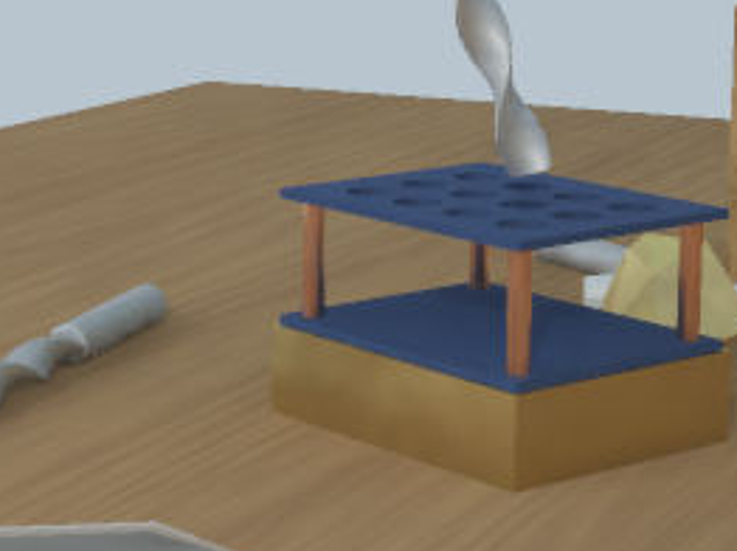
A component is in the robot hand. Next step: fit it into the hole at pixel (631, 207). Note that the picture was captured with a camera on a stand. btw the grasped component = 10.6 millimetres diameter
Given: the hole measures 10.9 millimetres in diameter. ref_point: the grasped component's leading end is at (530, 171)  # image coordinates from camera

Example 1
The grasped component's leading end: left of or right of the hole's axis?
Left
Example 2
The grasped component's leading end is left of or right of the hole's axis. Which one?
Left
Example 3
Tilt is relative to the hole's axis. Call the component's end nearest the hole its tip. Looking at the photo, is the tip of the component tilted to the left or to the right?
To the right.
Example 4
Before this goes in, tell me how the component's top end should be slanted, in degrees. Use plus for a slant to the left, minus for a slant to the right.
-19°
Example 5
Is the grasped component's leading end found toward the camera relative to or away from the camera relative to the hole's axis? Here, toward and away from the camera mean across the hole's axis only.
Toward
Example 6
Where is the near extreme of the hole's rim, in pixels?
(631, 211)
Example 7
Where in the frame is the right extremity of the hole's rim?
(656, 208)
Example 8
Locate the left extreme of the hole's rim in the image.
(605, 206)
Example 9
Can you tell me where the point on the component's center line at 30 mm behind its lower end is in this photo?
(485, 37)
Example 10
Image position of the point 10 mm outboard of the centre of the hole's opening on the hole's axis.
(632, 162)
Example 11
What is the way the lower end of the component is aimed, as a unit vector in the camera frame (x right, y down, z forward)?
[0.32, 0.94, 0.13]
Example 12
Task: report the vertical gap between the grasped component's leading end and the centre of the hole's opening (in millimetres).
11 mm
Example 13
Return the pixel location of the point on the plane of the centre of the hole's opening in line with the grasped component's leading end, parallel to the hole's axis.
(529, 221)
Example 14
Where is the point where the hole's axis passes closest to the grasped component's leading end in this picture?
(632, 159)
